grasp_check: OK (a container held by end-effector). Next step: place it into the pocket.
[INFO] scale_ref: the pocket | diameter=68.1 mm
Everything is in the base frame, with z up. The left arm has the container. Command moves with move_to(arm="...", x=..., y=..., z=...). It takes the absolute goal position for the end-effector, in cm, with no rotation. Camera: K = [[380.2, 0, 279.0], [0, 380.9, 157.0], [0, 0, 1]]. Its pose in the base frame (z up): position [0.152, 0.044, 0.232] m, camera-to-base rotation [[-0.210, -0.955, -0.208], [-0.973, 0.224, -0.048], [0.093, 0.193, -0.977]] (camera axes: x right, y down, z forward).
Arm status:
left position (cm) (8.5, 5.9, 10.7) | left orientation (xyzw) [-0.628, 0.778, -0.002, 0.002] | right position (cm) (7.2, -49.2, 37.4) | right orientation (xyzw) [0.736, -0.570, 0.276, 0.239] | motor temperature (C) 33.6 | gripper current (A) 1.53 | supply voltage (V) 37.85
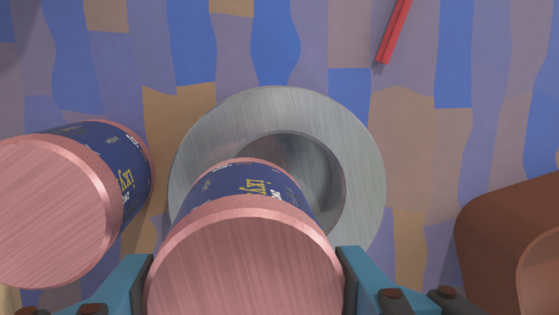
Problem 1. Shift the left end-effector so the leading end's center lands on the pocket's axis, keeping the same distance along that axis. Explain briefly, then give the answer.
Now at (8.5, 5.9, 10.7)
Move by (0.2, -2.2, 0.0)
x: 8.5 + 0.2 = 8.7
y: 5.9 - 2.2 = 3.7
z: 10.7 + 0.0 = 10.7
Answer: move_to(arm="left", x=8.7, y=3.7, z=10.7)
